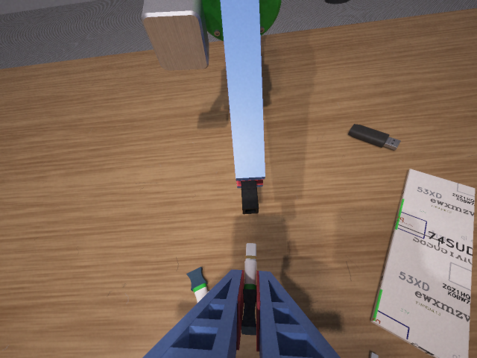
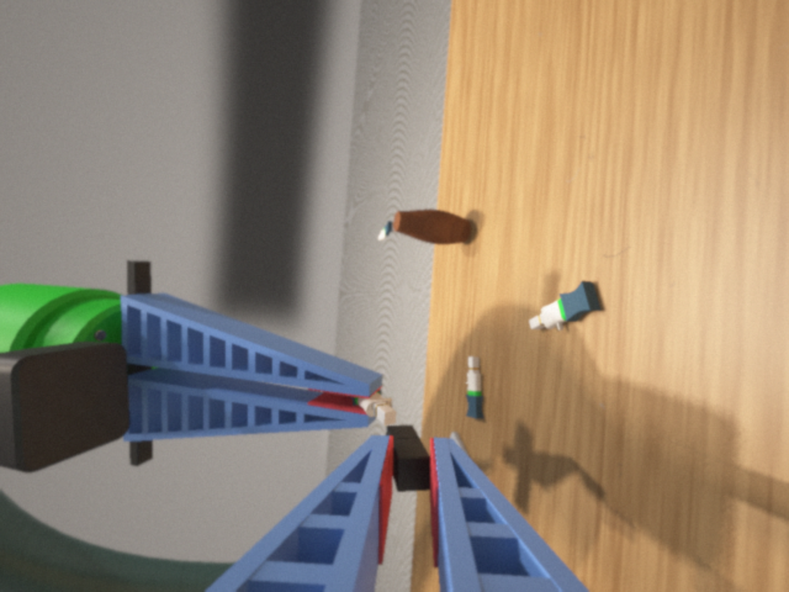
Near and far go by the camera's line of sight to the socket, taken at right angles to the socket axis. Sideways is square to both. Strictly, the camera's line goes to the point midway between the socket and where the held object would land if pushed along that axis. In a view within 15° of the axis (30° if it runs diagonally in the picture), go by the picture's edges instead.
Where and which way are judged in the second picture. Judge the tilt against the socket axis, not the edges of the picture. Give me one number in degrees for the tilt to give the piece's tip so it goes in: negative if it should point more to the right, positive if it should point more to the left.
+14°
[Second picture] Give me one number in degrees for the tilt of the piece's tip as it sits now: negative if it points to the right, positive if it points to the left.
-14°
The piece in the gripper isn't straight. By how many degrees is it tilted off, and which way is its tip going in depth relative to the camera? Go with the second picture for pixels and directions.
12°, tip away from the camera
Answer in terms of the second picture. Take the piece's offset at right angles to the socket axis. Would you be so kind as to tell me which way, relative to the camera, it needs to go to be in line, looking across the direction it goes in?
Away from the camera
